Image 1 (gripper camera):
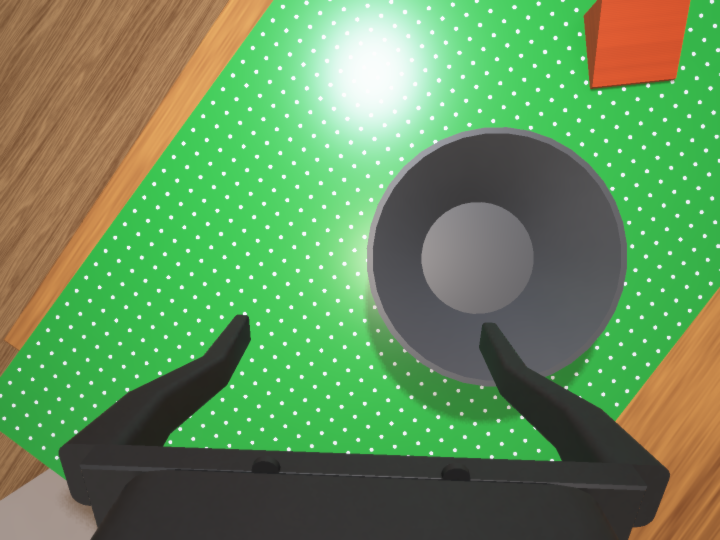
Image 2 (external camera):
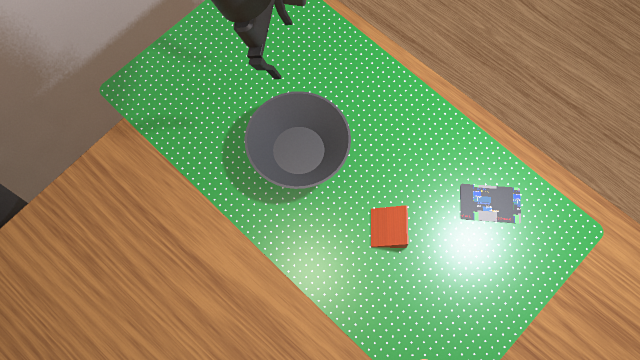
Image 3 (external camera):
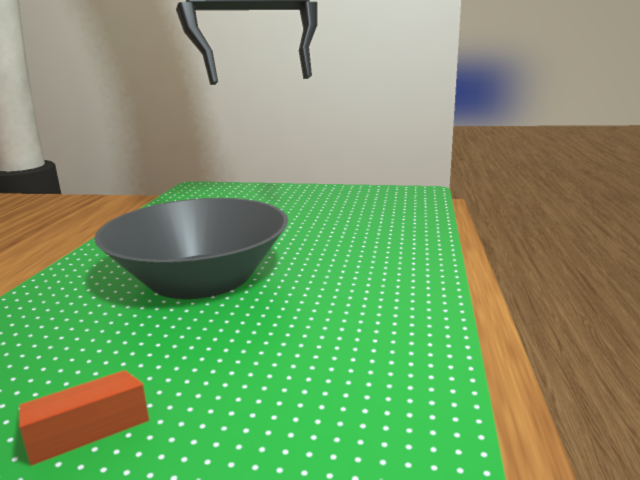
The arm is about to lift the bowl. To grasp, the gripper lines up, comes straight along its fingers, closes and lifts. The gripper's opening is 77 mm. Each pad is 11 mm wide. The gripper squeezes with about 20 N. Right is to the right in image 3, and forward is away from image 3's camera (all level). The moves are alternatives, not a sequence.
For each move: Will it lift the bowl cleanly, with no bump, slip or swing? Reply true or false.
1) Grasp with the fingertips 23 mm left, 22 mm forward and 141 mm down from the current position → false
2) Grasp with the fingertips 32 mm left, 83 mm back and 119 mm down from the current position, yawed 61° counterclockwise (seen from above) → false
